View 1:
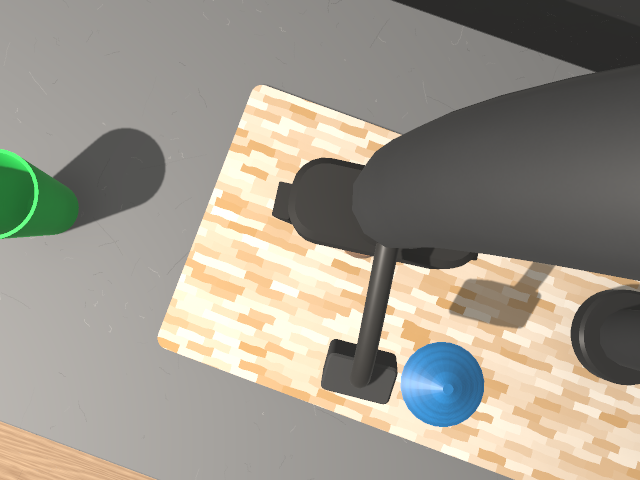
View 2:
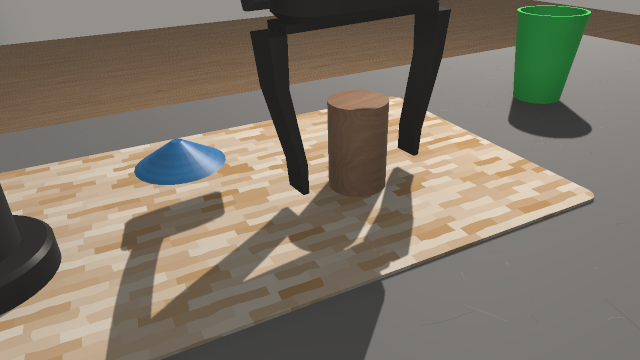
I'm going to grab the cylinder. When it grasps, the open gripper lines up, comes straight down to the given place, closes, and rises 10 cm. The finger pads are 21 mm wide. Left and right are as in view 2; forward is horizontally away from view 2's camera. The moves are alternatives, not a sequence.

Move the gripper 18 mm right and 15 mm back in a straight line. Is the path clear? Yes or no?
Yes

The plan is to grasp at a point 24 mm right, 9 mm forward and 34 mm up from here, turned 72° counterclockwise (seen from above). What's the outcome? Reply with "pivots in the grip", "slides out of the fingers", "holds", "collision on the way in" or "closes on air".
slides out of the fingers

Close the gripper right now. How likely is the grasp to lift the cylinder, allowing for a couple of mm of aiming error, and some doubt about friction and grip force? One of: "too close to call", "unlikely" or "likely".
likely

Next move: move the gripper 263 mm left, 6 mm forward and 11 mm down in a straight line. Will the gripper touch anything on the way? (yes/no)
yes

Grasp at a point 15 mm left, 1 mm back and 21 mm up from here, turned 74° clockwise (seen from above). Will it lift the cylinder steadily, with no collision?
Yes

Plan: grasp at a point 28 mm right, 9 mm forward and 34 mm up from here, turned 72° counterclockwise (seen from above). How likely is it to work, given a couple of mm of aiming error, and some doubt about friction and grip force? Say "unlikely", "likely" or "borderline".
unlikely

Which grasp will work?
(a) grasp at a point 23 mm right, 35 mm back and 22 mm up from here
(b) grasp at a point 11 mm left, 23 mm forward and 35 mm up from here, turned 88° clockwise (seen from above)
(b)

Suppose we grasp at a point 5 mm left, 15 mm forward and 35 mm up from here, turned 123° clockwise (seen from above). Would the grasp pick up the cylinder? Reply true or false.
true

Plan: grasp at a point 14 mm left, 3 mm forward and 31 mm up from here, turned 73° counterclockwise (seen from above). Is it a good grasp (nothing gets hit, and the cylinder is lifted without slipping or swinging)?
Yes

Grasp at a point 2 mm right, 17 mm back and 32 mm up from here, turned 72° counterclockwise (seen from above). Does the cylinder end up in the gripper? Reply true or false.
true
